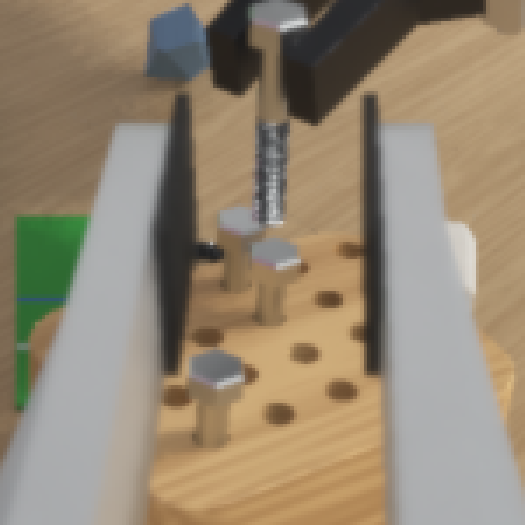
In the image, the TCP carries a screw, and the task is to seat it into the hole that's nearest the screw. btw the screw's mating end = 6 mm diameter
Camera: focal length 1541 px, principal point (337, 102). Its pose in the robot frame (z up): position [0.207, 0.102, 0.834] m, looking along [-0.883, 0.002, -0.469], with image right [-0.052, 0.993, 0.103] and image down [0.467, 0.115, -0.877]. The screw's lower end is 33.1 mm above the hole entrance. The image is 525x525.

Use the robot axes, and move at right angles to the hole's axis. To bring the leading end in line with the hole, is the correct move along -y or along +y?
-y
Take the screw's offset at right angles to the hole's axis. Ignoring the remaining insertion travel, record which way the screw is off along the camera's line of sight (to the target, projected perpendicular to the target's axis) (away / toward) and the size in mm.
Away, 2.3 mm
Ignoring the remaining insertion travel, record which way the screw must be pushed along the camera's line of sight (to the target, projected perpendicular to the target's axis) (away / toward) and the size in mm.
Toward, 2.3 mm
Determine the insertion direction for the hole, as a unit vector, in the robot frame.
[0.00, 0.00, -1.00]
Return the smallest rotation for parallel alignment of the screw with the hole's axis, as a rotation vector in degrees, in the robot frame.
[-2, -2, 0]
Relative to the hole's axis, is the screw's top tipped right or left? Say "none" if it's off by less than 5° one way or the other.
none
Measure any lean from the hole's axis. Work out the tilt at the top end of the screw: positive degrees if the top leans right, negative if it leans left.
-2°
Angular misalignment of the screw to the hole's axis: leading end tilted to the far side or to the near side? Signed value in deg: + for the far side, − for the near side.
2
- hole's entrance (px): (241, 374)
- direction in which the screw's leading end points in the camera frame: [-0.07, 0.86, 0.50]
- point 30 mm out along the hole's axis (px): (254, 239)
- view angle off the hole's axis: 52°
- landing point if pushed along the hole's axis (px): (253, 367)
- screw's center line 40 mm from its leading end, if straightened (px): (288, 14)
